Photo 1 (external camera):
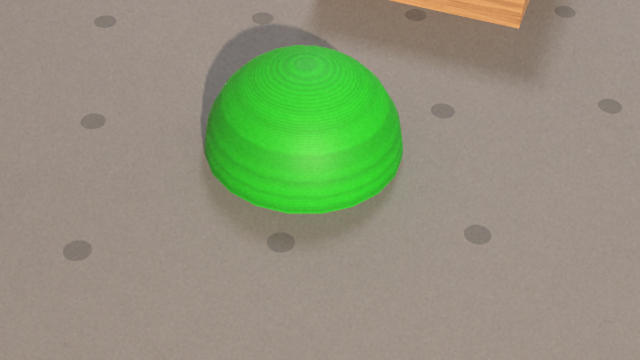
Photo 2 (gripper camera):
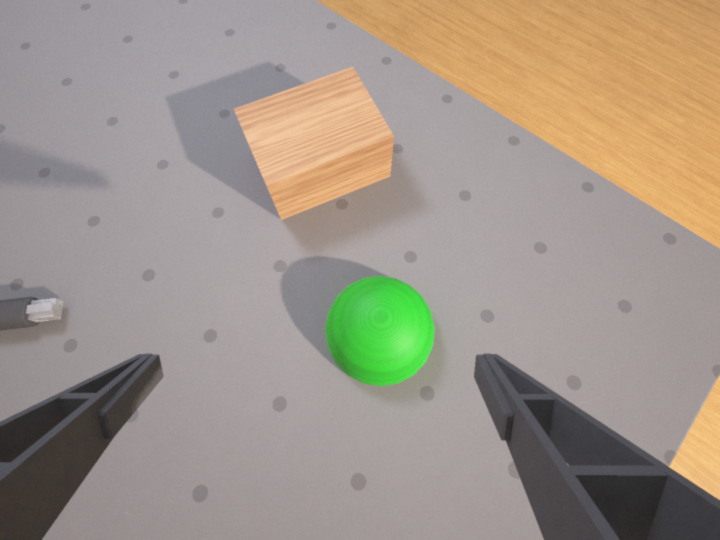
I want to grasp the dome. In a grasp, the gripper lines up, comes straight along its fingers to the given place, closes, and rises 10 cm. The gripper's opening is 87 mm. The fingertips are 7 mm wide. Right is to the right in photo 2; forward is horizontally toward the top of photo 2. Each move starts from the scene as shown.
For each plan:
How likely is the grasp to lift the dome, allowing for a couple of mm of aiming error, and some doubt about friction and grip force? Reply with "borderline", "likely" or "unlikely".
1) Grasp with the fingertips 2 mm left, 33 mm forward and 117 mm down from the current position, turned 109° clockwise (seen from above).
unlikely
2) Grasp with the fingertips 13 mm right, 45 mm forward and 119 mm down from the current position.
likely
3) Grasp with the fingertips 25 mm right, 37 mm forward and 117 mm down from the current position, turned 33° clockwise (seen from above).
likely
